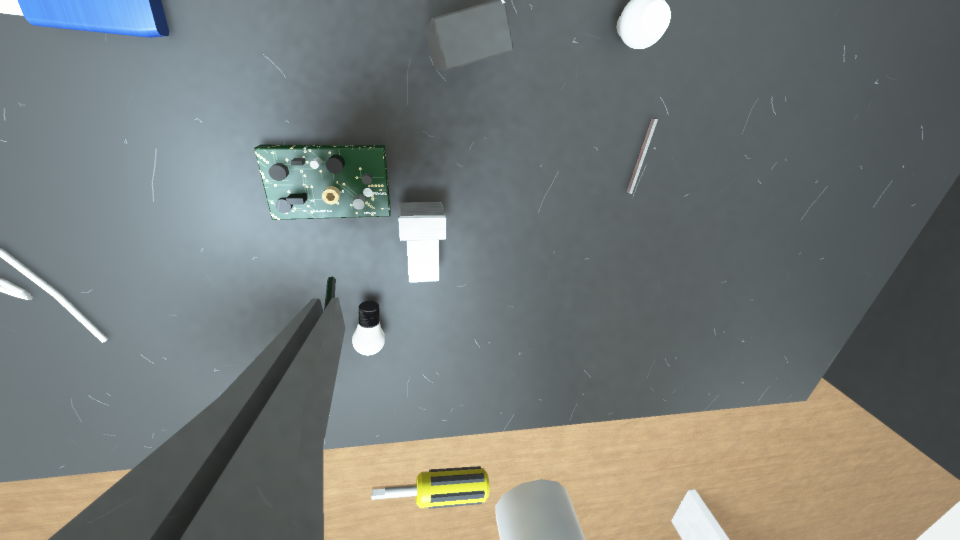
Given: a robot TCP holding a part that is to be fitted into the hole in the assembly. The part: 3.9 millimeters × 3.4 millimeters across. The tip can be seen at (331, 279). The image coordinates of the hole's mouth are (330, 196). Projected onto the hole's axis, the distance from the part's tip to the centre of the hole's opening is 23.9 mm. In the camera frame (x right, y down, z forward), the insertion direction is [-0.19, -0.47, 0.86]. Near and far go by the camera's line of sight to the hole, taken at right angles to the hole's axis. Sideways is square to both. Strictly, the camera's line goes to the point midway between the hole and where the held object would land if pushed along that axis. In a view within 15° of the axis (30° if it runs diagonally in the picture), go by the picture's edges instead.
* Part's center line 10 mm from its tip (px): (330, 290)
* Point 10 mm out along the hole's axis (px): (326, 203)
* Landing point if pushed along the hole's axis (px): (339, 257)
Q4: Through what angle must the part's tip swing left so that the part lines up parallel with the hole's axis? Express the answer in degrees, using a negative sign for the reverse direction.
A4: -6
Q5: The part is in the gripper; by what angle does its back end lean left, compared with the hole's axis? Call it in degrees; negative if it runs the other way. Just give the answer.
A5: -6
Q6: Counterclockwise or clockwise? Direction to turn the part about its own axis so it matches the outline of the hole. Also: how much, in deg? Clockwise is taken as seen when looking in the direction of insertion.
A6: Hard to tell from this view: probably between 15° clockwise and 17° counterclockwise. I'd look again from closer, or from another side.
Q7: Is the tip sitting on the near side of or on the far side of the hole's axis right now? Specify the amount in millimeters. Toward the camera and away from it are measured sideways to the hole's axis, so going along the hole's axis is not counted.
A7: 29.2 mm to the far side
